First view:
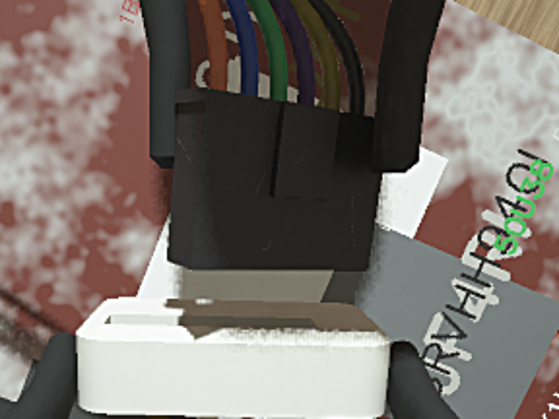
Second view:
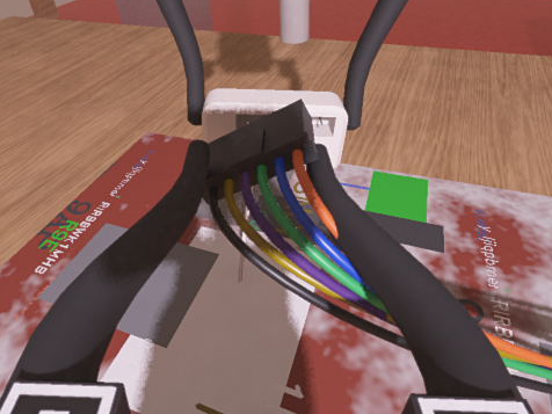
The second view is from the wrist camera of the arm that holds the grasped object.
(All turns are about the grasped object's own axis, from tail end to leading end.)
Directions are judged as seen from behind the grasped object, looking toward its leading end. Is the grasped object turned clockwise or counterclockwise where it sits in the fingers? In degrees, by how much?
Counterclockwise, 32°
